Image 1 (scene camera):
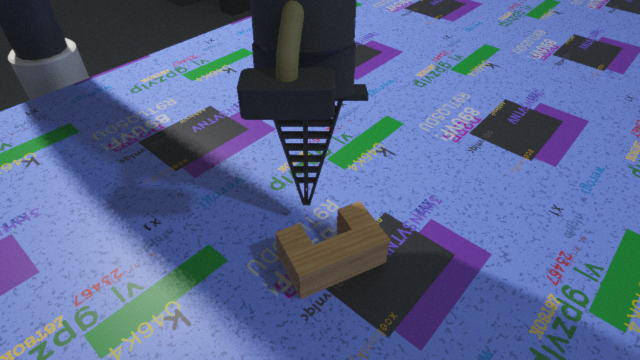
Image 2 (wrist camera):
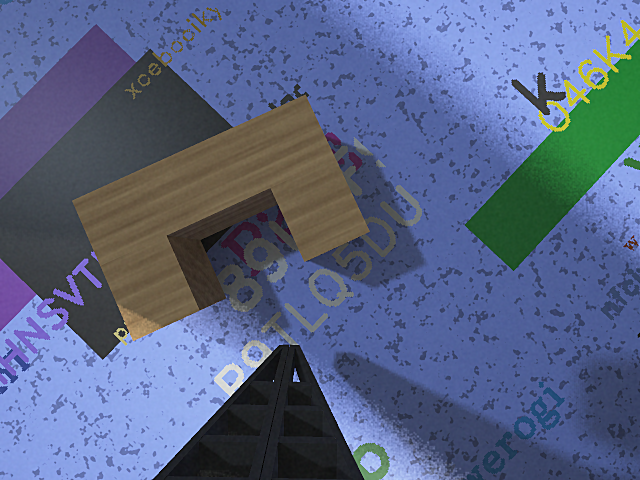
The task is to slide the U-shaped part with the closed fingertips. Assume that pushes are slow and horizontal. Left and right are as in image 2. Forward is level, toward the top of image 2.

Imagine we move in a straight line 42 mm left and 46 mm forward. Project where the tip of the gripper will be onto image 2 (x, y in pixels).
(168, 220)

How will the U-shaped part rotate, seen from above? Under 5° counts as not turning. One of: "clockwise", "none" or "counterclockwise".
clockwise
